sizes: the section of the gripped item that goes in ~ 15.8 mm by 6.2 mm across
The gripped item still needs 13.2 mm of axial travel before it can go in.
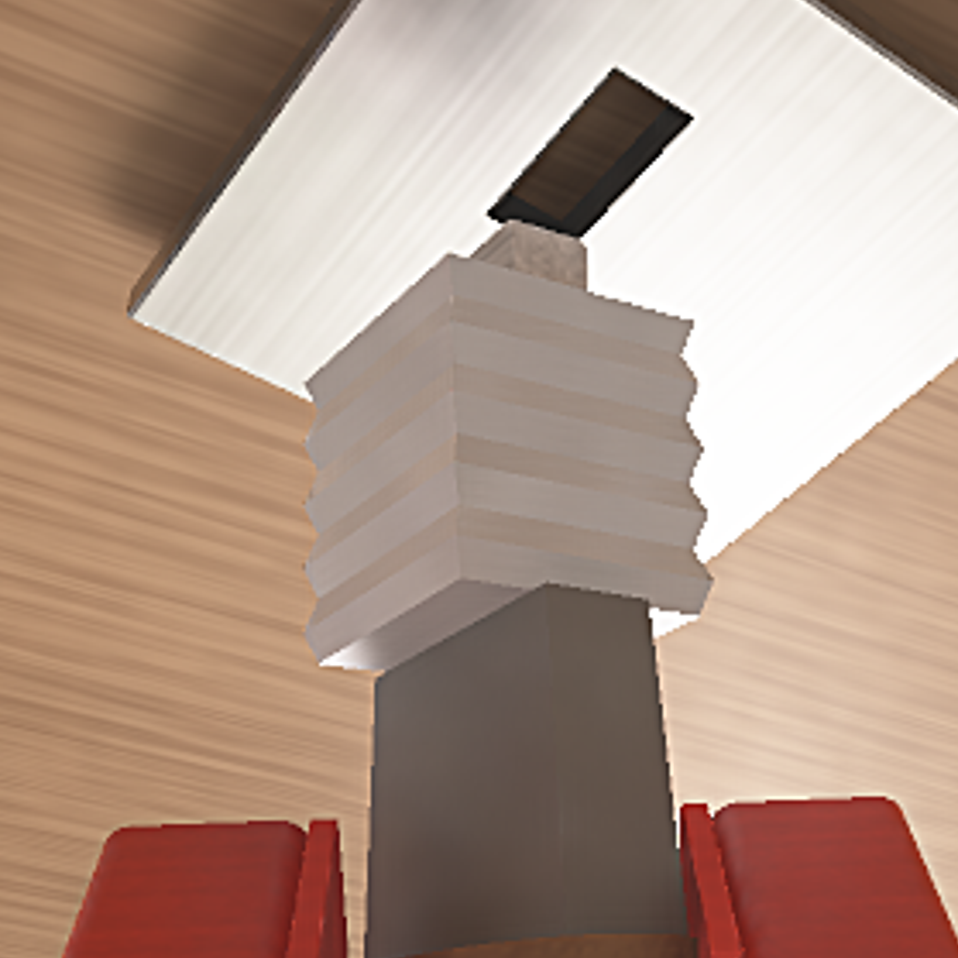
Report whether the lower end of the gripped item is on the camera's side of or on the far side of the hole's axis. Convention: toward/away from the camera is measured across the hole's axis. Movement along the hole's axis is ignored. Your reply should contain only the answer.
Camera's side
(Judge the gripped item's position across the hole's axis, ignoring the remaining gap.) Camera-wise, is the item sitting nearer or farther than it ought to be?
nearer
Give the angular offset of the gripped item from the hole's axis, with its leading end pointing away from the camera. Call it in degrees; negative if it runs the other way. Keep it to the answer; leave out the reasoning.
-19
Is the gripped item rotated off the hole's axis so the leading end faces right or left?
Left
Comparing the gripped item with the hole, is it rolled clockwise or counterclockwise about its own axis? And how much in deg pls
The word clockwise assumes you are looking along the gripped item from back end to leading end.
Counterclockwise, 4°
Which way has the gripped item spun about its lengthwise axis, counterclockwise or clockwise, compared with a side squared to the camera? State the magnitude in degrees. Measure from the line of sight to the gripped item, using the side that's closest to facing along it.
Clockwise, 31°
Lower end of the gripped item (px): (492, 275)
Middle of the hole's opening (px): (587, 167)
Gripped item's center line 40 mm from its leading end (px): (510, 811)
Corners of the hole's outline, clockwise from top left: (616, 76), (683, 119), (561, 250), (495, 213)
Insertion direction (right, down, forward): [-0.04, -0.81, 0.58]
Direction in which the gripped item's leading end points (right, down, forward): [-0.06, -0.96, 0.28]
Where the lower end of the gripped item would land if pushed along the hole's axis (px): (495, 158)
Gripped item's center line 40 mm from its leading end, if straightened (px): (482, 731)
